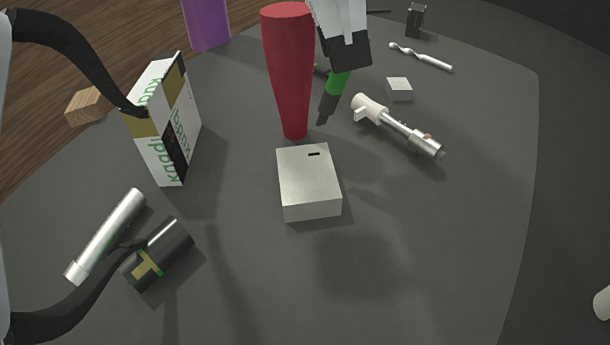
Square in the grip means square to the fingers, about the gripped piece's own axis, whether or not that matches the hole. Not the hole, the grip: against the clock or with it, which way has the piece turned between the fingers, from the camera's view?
against
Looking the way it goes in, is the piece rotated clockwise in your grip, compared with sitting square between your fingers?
No
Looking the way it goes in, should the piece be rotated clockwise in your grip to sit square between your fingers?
Yes
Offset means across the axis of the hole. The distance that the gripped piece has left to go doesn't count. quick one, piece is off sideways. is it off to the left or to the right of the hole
to the right
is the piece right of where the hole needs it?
yes
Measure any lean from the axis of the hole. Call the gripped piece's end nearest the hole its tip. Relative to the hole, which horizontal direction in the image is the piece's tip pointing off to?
Left
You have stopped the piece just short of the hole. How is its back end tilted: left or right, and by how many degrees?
Right, 15°
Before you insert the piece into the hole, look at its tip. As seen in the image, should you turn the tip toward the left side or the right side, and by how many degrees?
The right side, 15 degrees
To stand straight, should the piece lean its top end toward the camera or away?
away
